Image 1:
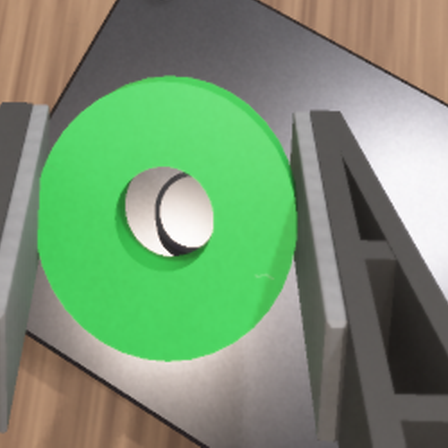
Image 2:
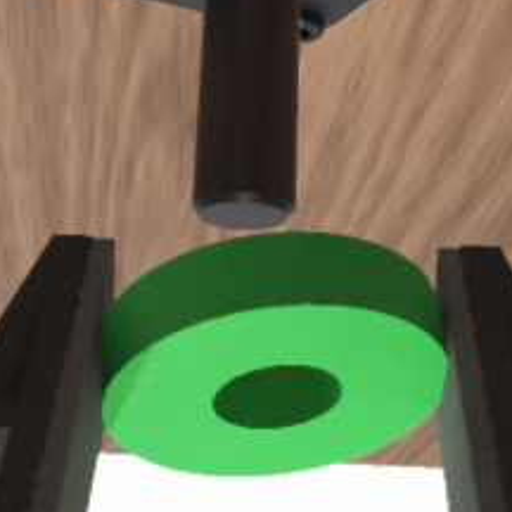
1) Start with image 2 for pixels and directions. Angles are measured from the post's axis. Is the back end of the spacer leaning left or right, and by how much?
Right, 7°

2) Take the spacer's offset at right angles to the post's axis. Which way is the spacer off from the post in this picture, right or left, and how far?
Right, 2.8 mm

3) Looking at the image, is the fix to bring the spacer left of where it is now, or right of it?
The fix is to bring it left.

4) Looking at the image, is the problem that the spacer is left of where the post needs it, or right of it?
It's right of it.

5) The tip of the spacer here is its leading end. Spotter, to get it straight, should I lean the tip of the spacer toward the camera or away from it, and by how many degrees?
Toward the camera, 15°

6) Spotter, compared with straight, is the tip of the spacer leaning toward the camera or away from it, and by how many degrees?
Away from the camera, 15°

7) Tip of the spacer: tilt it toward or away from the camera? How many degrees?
Toward, 15°
